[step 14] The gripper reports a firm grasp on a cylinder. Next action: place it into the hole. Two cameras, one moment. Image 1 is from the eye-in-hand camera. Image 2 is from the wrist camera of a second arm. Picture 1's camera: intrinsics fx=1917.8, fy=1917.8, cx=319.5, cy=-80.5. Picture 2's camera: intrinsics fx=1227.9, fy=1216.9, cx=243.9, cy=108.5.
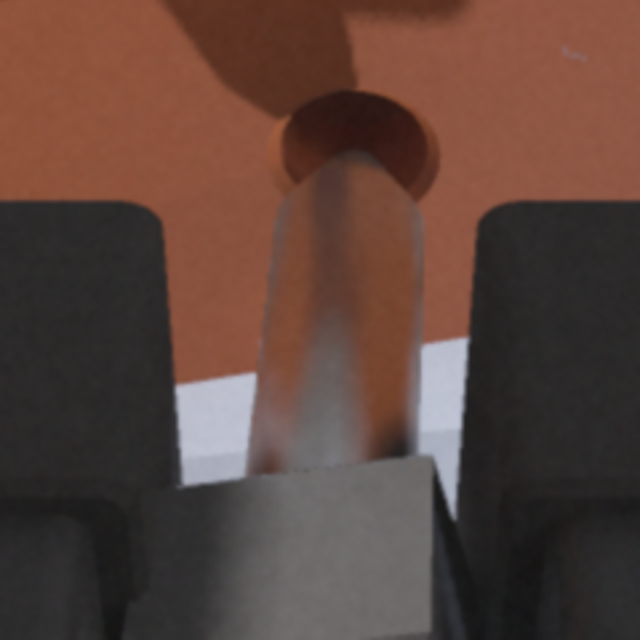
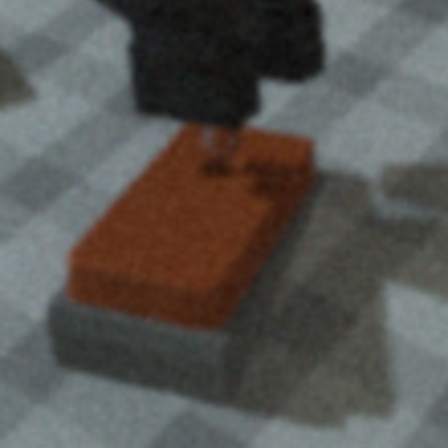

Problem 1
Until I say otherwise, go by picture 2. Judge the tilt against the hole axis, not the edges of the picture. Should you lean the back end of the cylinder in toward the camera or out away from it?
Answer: toward
